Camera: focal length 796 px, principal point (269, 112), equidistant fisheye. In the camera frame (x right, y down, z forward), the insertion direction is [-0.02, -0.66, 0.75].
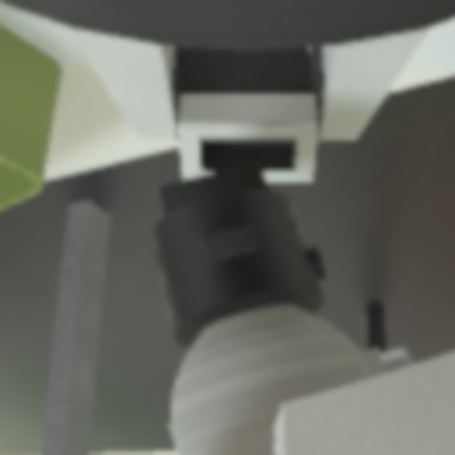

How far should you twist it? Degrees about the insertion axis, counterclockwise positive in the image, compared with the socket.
-6

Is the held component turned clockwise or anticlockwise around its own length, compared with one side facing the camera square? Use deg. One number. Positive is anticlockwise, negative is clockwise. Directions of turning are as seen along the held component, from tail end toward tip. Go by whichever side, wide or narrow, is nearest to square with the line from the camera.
-1

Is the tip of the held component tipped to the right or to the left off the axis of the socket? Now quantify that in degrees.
Left, 14°

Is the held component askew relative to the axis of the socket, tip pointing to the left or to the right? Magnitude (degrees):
Left, 14°

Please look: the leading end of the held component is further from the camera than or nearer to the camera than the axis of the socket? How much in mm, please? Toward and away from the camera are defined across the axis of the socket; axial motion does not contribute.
Nearer, 8.0 mm

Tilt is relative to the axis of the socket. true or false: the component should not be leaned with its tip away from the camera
false
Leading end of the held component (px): (212, 184)
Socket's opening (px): (248, 155)
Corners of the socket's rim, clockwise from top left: (198, 139), (297, 138), (295, 171), (200, 171)
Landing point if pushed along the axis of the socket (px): (215, 115)
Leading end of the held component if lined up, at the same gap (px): (248, 225)
